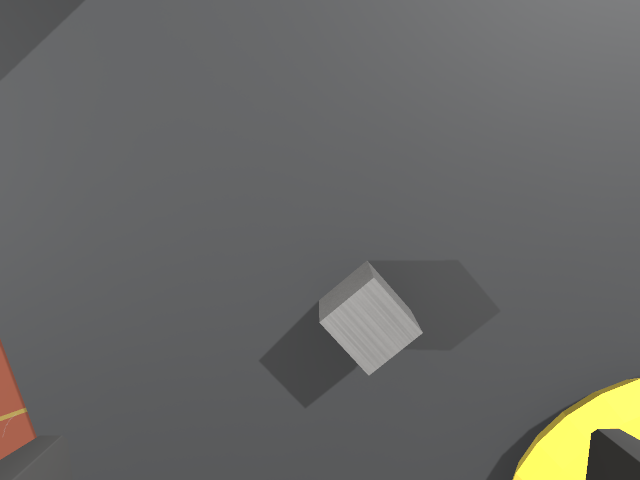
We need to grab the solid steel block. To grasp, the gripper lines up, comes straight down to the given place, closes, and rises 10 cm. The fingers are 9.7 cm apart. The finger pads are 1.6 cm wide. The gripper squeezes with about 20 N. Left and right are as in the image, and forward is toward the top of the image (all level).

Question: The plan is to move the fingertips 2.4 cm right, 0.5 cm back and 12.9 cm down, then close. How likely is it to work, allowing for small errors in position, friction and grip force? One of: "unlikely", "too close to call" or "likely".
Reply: too close to call

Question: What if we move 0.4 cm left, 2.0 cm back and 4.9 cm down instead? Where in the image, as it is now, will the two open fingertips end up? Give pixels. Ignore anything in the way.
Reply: (144, 420) and (477, 416)

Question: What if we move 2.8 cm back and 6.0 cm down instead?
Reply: (169, 423) and (478, 420)
